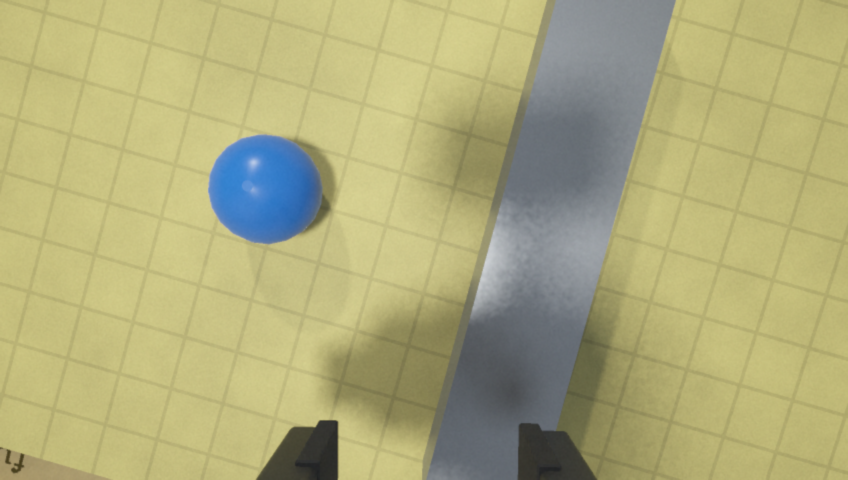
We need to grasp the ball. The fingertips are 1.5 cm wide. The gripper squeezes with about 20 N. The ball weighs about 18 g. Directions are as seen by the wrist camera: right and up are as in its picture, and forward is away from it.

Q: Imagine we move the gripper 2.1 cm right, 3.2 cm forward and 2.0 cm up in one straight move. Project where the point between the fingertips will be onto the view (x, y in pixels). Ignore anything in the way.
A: (486, 358)

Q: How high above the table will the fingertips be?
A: 1.9 cm

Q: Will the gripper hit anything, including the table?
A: Yes

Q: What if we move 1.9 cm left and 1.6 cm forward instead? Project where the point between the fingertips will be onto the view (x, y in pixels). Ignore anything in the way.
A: (370, 430)

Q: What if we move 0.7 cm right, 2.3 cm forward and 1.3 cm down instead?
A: (446, 461)
